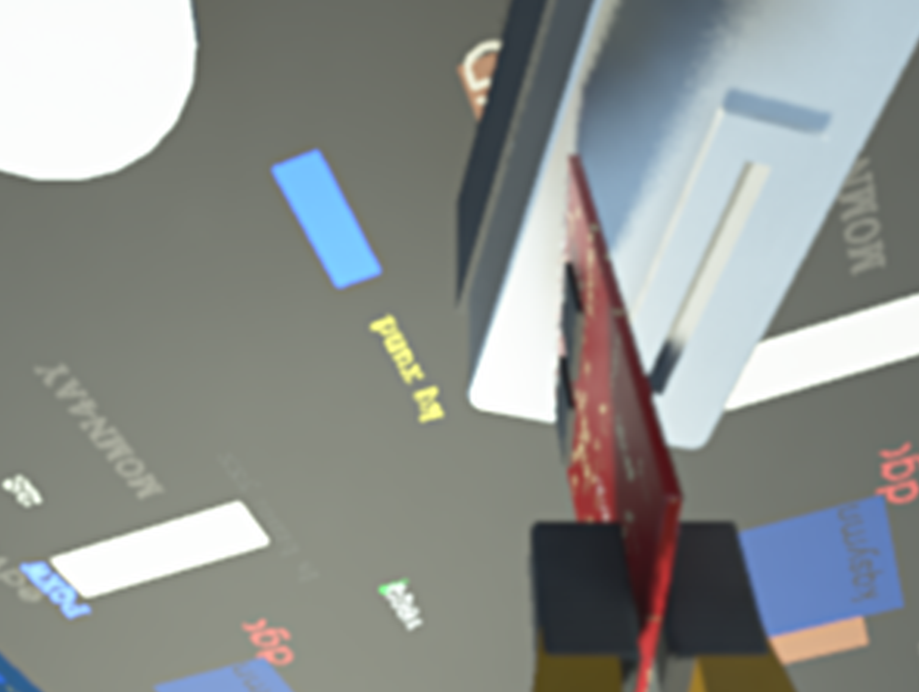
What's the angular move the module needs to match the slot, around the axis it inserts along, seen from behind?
14 degrees clockwise
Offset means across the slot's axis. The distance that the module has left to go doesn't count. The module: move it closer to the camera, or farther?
Farther
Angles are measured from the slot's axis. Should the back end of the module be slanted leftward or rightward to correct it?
It should be slanted leftward.
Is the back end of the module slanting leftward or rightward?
It slants rightward.
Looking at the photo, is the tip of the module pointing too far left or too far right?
It's pointing too far left.
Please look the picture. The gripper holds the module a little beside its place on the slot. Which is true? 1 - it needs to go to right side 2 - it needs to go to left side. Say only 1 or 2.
1
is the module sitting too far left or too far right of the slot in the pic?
too far left
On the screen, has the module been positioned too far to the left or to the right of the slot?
It has been positioned too far to the left.
